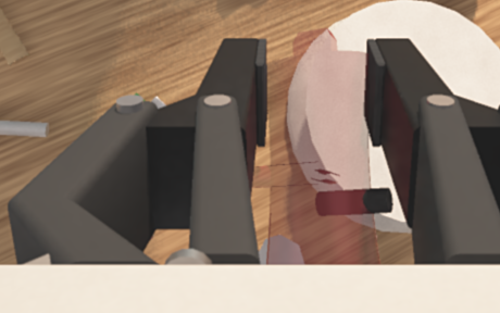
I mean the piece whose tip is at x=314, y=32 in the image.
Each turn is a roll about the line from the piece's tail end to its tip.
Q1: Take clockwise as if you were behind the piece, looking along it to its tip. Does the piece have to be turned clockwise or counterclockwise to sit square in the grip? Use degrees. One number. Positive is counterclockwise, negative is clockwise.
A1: -25.0
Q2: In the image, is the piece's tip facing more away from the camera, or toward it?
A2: Away
